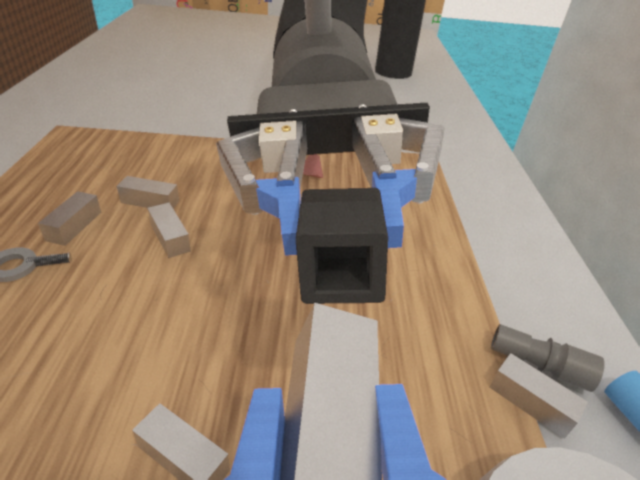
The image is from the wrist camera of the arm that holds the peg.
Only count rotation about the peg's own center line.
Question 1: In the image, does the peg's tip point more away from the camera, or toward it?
away

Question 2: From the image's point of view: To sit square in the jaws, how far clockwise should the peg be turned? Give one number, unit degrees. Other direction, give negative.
-21
